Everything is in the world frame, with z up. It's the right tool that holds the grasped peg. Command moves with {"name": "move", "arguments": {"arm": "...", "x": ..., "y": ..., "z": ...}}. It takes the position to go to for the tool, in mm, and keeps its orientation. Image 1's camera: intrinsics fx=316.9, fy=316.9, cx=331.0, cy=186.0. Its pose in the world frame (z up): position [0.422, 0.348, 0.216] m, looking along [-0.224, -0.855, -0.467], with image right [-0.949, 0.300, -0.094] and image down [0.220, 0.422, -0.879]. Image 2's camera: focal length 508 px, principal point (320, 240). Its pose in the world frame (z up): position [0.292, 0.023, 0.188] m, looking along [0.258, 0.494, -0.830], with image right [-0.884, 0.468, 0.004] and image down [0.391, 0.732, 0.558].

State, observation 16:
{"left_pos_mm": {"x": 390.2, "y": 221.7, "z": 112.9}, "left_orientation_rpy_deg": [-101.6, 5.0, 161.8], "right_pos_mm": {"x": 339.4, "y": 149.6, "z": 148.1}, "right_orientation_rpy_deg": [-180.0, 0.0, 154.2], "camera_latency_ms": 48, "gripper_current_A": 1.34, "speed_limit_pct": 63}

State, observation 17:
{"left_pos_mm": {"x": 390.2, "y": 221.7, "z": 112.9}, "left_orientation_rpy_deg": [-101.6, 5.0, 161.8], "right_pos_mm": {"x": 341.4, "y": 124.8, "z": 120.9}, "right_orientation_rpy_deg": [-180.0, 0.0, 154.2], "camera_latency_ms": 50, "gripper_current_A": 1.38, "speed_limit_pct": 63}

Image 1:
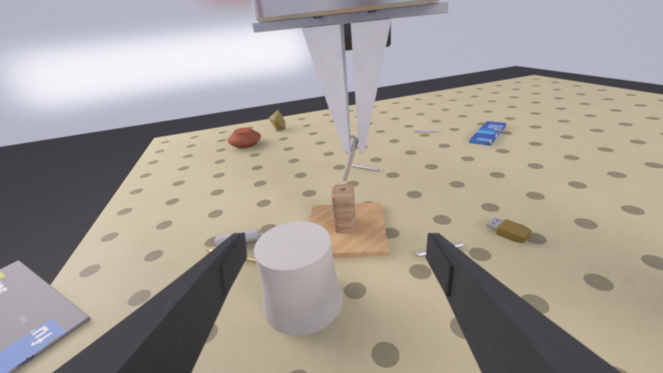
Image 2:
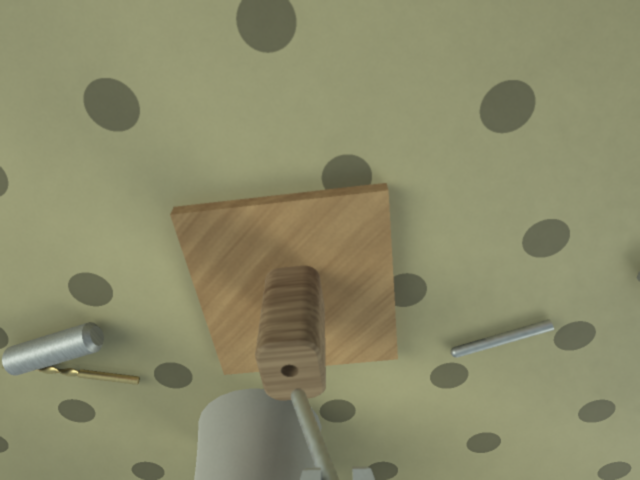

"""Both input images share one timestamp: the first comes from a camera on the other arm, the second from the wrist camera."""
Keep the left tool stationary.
{"name": "move", "arguments": {"arm": "left", "x": 390.2, "y": 221.7, "z": 112.9}}

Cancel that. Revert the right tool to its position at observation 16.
{"name": "move", "arguments": {"arm": "right", "x": 339.4, "y": 149.6, "z": 148.1}}

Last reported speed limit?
63%
